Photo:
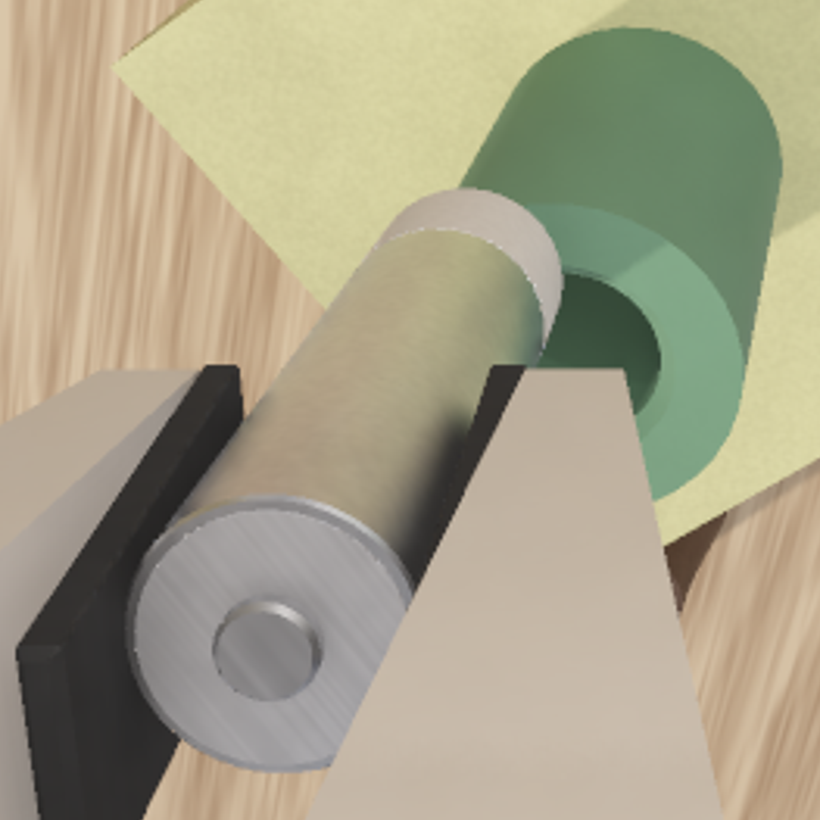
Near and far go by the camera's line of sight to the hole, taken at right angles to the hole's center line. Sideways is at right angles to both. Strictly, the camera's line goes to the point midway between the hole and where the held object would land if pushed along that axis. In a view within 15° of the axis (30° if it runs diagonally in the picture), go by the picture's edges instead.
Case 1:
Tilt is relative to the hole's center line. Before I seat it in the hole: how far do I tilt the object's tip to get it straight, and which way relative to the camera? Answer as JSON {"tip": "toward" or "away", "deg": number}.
{"tip": "toward", "deg": 11}

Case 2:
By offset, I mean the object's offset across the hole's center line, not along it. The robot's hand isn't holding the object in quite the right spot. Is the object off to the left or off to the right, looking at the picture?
It's off to the left.

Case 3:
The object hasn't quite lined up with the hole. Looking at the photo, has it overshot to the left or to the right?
It has overshot to the left.

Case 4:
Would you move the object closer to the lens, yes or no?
No
